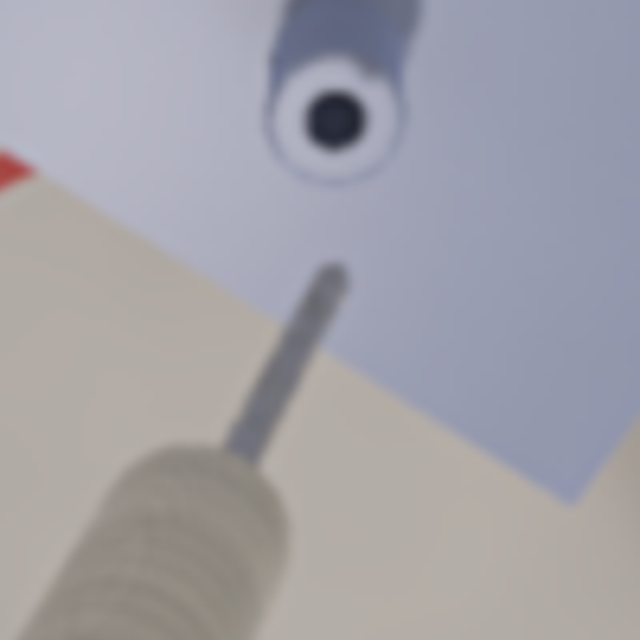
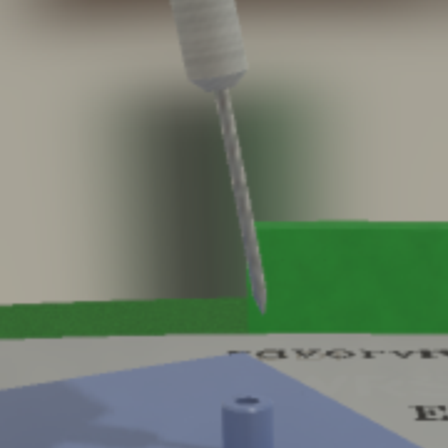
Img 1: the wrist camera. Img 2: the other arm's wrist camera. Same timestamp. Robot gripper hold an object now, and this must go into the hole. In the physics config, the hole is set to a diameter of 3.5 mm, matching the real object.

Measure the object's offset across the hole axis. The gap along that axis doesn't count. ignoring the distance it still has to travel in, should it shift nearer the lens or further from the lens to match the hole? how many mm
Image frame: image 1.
nearer the lens, 3 mm
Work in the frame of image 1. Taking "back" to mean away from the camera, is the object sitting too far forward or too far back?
too far back
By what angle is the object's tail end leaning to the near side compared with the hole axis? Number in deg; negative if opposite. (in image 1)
4
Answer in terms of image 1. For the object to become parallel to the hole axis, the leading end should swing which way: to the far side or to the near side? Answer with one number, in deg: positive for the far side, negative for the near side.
-4
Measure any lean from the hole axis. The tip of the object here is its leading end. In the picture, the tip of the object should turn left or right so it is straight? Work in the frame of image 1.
left
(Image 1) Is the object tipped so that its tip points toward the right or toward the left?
Its tip points toward the right.
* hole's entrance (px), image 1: (335, 120)
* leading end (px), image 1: (340, 264)
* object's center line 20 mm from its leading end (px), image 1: (259, 417)
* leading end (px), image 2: (263, 314)
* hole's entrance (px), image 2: (247, 401)
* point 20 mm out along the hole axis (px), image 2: (242, 259)
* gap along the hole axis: 13 mm
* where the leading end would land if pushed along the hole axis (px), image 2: (265, 402)
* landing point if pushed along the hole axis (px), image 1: (343, 169)
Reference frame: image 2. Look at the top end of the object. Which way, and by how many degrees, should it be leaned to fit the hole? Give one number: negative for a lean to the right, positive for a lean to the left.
-8°
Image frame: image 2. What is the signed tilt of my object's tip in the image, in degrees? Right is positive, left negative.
8°
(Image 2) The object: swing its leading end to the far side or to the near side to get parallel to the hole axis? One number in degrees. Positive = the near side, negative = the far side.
6
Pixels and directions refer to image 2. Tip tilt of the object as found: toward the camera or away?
As found, the tip is tilted 6° away from the camera.
